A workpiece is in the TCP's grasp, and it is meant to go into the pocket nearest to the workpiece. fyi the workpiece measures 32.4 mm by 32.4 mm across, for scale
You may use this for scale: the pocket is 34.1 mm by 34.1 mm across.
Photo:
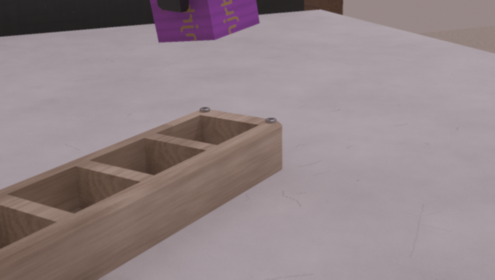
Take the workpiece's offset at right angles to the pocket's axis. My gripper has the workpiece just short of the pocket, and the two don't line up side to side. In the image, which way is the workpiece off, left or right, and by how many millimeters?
Right, 2 mm
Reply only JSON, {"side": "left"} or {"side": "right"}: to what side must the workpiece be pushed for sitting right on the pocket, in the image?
{"side": "left"}
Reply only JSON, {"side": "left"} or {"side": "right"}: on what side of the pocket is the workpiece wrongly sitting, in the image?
{"side": "right"}
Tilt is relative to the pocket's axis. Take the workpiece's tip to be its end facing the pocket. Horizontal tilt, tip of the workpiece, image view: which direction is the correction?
Left
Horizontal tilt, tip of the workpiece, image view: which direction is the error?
Right
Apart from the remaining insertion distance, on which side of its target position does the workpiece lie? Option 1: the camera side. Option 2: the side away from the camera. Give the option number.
2
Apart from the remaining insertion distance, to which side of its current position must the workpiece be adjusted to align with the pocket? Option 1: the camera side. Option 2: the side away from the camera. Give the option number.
1
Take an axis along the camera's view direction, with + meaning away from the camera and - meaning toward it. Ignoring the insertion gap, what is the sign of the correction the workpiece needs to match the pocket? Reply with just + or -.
-
